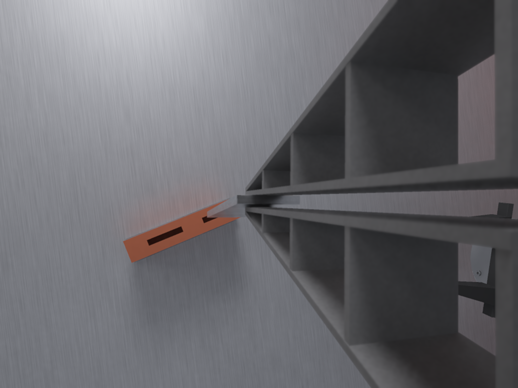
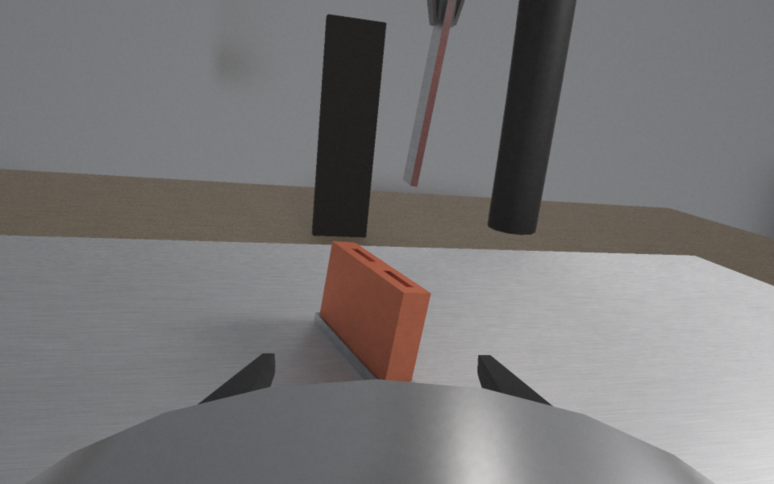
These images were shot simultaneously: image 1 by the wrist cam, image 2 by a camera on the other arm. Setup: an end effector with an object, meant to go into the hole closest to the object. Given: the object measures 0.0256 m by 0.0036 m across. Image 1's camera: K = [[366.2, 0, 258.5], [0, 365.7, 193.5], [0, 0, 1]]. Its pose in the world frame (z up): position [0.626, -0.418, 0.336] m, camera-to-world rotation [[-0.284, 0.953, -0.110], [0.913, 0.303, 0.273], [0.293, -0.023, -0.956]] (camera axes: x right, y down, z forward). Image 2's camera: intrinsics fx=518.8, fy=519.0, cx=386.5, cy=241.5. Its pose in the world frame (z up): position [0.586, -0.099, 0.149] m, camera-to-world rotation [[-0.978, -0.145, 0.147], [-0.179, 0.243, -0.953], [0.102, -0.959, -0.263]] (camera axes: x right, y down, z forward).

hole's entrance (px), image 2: [397, 278]
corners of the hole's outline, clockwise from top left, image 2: [382, 270], [389, 270], [413, 287], [406, 287]

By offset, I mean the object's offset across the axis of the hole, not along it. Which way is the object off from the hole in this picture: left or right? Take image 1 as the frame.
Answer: left

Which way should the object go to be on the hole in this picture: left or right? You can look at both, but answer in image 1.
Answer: right

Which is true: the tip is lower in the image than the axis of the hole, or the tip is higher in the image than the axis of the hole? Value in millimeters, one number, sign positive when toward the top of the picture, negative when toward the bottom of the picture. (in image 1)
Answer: -3.6
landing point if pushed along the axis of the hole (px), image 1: [215, 218]
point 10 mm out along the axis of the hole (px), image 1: [220, 213]
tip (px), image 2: [409, 183]
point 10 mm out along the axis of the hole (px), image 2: [401, 261]
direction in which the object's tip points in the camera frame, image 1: [-0.26, 0.12, 0.96]
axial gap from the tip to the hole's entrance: 51.9 mm
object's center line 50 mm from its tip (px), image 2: [429, 85]

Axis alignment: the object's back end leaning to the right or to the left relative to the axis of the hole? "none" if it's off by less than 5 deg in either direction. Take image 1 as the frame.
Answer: none

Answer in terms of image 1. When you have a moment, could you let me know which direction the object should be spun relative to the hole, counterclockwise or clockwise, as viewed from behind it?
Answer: Counterclockwise
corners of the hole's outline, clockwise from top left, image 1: [201, 217], [233, 205], [235, 210], [203, 223]
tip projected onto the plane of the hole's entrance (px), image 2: [390, 276]
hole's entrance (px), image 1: [218, 214]
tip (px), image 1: [227, 214]

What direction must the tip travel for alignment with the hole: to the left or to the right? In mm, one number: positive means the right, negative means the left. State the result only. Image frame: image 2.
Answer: 4.0
